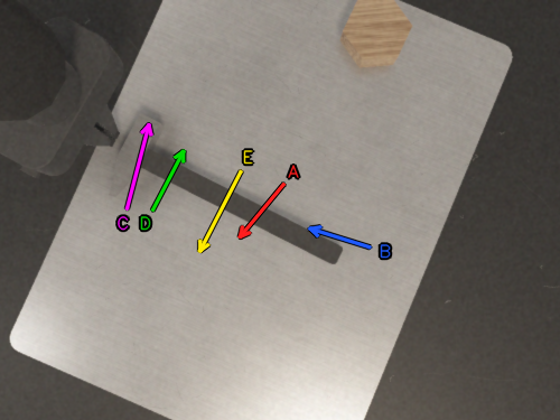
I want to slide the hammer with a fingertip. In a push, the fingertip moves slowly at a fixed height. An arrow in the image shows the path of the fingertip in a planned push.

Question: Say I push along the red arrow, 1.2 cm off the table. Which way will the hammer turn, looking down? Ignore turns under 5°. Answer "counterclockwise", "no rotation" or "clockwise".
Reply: clockwise
